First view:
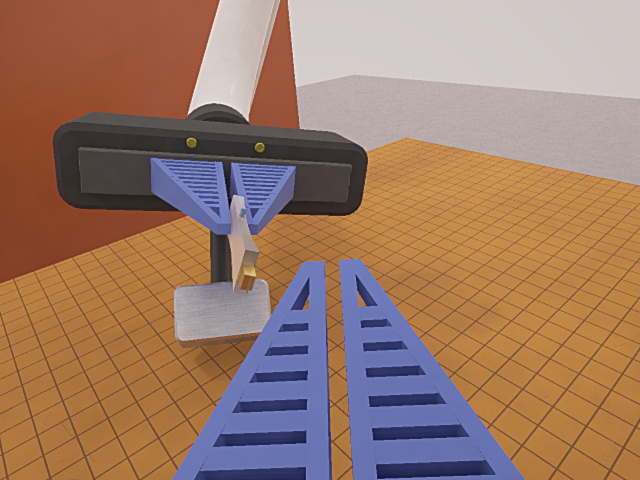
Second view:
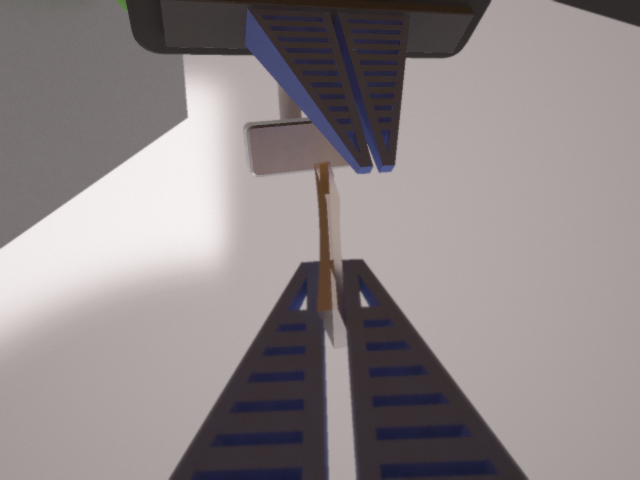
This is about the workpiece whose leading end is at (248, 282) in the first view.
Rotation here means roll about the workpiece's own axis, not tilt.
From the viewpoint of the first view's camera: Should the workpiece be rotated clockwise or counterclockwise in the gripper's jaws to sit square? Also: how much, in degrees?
counterclockwise, 11.7°
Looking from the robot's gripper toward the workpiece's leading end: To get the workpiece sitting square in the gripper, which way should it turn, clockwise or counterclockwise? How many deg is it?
clockwise, 11.7°
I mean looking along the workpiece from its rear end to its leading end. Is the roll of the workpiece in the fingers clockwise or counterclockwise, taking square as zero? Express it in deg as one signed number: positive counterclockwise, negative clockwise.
+11.7
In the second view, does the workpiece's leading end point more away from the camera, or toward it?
away
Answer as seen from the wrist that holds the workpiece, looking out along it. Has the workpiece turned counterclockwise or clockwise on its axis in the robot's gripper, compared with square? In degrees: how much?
counterclockwise, 11.7°
